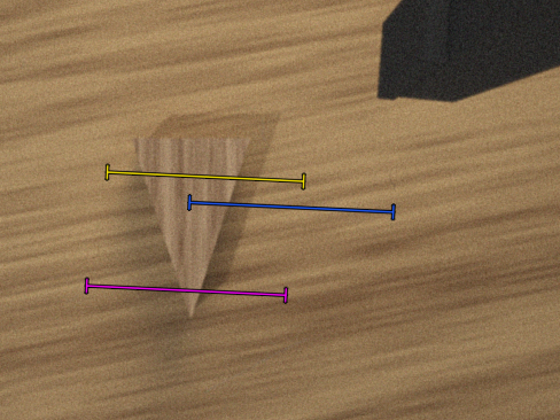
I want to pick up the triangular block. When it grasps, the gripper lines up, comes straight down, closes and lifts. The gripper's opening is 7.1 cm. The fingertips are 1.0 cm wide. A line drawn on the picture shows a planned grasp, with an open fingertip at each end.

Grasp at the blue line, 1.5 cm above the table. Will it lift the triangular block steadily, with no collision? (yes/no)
no
